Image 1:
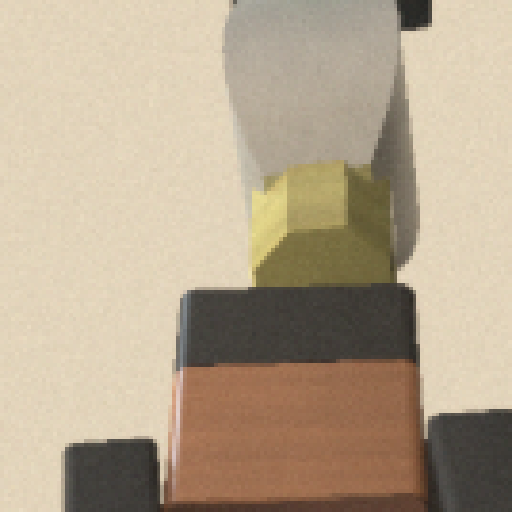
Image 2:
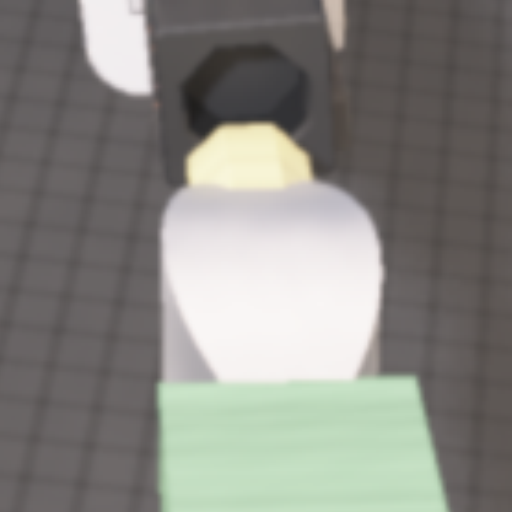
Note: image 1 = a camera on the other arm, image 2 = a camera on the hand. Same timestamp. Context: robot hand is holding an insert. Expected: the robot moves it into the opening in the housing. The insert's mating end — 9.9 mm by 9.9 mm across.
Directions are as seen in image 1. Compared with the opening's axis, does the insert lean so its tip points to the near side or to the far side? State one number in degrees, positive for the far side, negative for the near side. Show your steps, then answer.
Tip at [324, 288]
30 mm back along its center line: [322, 90]
If it were straight, that would be at [322, 90]
The difference has a component of 0.0 px to the near side
At about 11.43 px/mm, that's 0.0 / 11.43 = 0.0 mm
Its tail end leans asin(0.0 / 30) = 0° that way
Final answer: 0
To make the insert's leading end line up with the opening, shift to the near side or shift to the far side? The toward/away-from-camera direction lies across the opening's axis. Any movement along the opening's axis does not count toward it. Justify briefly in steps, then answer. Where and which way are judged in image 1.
Image 1: tip at [324, 288], opening at [301, 382]
Image 2: tip at [247, 176], opening at [246, 104]
Let g be the gap along the axis, d the offset away from image 1's camera, and s the offset to the right in image 1
s ≈ 1.5 mm
In image 1 it looks 6.5 mm out along the axis: 0.55 g - 0.84 d + 0.01 s = 6.5
In image 2 it looks -1.0 mm across the axis (right is positive): 1.0 d - 0.04 s = -1.0
Solving: g = 10.4 mm, d = -0.9 mm
Final answer: far side
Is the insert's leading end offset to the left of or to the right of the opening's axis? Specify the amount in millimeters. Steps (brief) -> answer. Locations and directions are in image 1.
Tip at [324, 288], opening at [301, 382]
Gap along the axis ≈ 10.5 mm
Pushed straight in, it lands at [324, 371]
Its miss has a component of 22.9 px right
Scale that way ≈ 15.15 px/mm
Offset = 22.9 / 15.15 = 1.5 mm
Final answer: 1.5 mm right
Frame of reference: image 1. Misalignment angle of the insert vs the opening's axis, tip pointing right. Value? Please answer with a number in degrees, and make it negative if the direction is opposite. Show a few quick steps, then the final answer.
Tip at [324, 288]
30 mm back along its center line: [322, 90]
If it were straight, that would be at [322, 90]
The difference has a component of 0.0 px right
At about 12.77 px/mm, that's 0.0 / 12.77 = 0.0 mm
Its tail end leans asin(0.0 / 30) = 0° that way
Final answer: 0
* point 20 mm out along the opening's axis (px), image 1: [302, 231]
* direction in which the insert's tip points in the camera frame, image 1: [0.01, 0.54, -0.84]
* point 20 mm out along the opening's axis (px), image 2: [264, 212]
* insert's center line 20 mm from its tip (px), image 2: [265, 294]
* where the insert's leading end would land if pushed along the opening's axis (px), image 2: [238, 121]
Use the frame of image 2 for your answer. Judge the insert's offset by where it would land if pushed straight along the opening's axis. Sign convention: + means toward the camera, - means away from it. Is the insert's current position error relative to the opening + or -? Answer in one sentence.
The error is -.
